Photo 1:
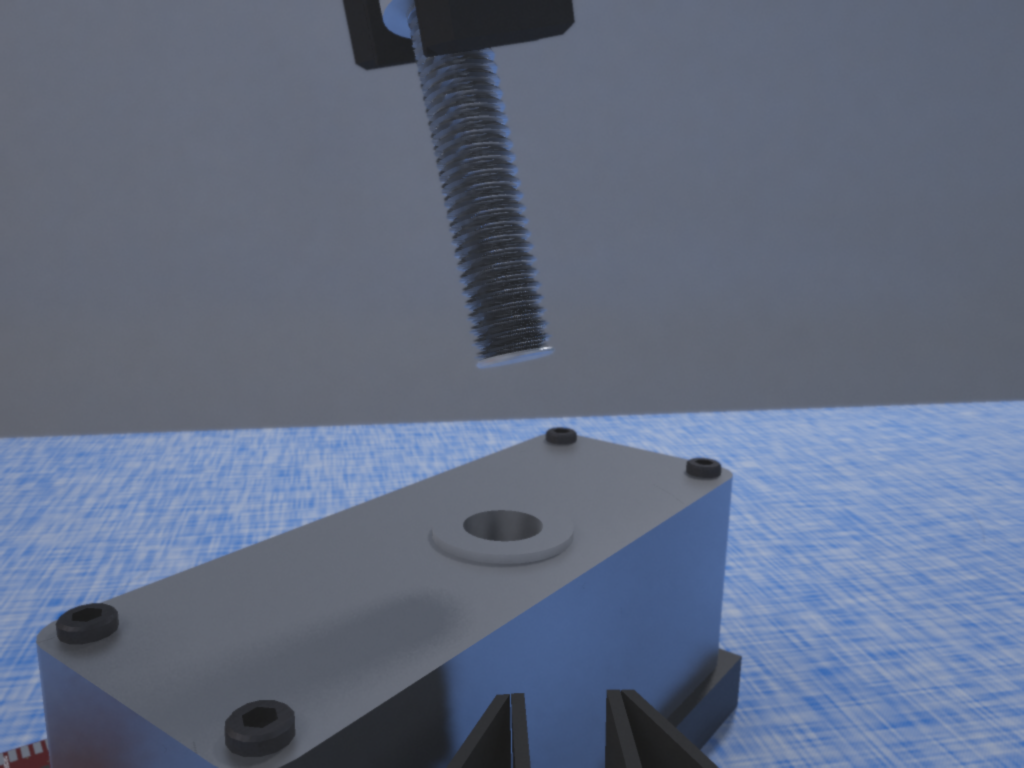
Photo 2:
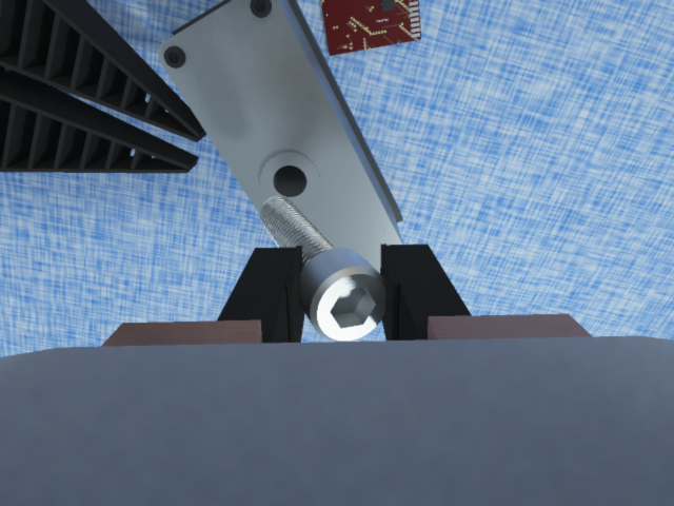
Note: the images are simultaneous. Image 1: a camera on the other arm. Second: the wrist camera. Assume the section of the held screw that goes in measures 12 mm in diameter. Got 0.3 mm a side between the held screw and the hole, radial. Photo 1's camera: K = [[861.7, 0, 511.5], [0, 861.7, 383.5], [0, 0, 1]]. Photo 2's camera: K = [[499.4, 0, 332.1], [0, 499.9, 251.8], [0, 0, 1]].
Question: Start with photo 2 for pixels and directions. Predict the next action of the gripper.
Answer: Tilt the held screw's tail end 18 degrees to the left and 8 degrees away from the viewer, pivoting on its tip. Move the held screw 3.0 mm to the right and 0.6 mm toward the viewer. Then push it straight in.
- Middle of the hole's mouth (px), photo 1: (503, 525)
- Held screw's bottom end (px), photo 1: (516, 360)
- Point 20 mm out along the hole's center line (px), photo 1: (505, 400)
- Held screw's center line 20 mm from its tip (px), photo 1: (489, 227)
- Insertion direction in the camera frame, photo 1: [-0.02, 0.97, 0.23]
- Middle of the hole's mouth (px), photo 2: (289, 181)
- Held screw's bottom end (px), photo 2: (276, 212)
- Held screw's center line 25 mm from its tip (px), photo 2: (299, 240)
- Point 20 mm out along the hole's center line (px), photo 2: (287, 203)
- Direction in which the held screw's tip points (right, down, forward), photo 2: [-0.35, -0.39, 0.85]
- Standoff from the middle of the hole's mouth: 26.7 mm
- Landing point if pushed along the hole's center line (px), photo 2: (281, 181)
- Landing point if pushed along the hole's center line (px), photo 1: (512, 532)
